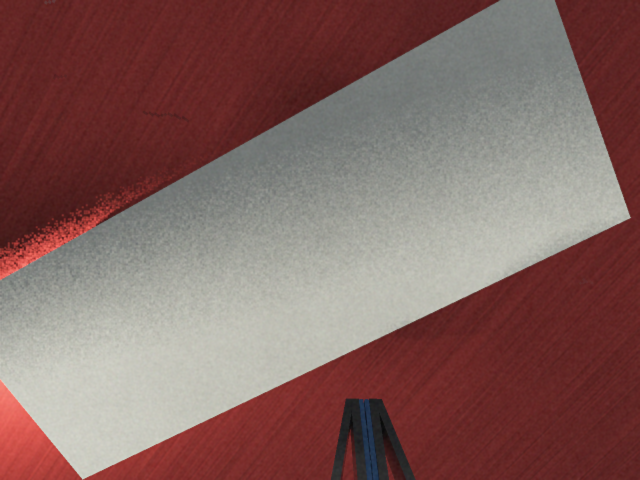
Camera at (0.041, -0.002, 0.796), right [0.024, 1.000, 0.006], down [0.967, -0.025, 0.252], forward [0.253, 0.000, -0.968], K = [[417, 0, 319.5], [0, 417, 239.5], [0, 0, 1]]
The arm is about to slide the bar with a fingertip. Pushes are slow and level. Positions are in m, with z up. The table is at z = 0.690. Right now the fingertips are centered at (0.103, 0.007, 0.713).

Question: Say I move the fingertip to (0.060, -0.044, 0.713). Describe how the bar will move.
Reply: It slides, and turns clockwise by about 35° (seen from above).

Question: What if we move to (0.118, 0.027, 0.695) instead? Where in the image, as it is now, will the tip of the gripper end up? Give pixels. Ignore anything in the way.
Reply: (425, 412)

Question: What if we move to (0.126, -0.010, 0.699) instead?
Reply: (295, 450)

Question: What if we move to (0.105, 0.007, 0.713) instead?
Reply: (363, 417)

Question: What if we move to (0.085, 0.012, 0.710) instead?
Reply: (384, 331)
